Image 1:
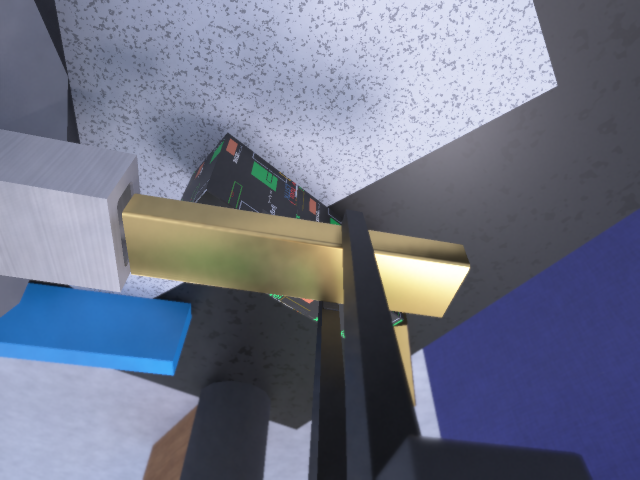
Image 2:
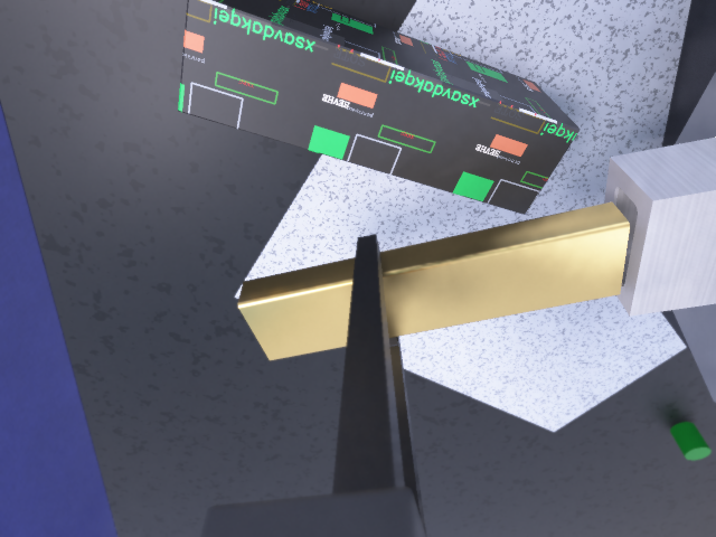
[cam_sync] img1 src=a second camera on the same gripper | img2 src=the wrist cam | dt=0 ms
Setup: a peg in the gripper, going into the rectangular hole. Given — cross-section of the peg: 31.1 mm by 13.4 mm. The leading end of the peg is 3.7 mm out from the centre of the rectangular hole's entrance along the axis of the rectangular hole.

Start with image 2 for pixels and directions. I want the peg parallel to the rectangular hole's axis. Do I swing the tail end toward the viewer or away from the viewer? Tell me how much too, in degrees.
1 degree toward
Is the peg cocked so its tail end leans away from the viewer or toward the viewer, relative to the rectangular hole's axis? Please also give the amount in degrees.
1 degree away
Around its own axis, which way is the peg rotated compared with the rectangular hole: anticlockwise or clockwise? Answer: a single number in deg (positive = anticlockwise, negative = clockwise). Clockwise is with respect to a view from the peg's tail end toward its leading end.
-1
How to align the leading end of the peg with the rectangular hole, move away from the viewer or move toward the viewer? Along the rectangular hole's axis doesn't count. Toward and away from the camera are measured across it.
away
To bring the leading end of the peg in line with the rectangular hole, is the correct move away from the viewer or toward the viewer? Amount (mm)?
3.9 mm away
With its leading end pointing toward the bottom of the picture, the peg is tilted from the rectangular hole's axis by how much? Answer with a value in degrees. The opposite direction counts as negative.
-2
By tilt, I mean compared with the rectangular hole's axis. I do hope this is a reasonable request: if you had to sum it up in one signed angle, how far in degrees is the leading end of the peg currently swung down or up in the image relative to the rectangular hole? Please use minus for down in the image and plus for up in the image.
+2°
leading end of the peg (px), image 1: (133, 235)
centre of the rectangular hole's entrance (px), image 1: (128, 225)
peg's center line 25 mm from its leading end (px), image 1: (200, 245)
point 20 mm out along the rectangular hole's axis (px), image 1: (181, 233)
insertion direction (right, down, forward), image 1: [-0.98, -0.17, -0.13]
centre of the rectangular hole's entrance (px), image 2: (620, 238)
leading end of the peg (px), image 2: (615, 249)
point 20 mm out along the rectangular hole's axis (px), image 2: (558, 248)
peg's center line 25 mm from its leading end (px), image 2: (537, 265)
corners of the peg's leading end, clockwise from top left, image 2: (610, 199), (630, 223), (619, 296), (602, 271)
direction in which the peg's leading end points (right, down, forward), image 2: [0.97, -0.21, -0.14]
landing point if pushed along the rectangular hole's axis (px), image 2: (627, 247)
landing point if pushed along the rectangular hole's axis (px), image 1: (123, 233)
